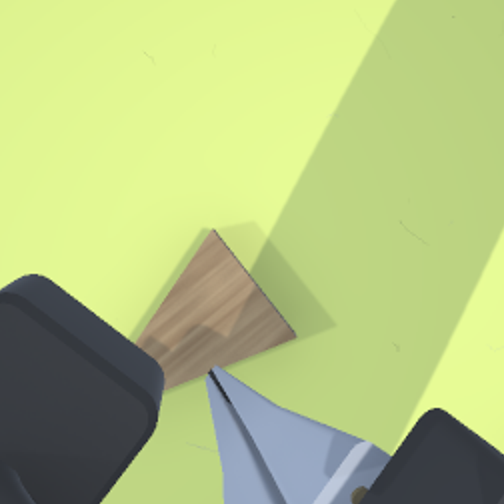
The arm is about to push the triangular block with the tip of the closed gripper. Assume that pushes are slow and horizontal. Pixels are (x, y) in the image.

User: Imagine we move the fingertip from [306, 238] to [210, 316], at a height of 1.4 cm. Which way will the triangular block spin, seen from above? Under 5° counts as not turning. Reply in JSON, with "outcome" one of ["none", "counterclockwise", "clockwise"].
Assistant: {"outcome": "none"}

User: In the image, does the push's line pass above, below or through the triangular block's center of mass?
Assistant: Through it

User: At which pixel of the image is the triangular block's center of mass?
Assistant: [198, 327]

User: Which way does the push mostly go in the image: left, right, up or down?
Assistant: left
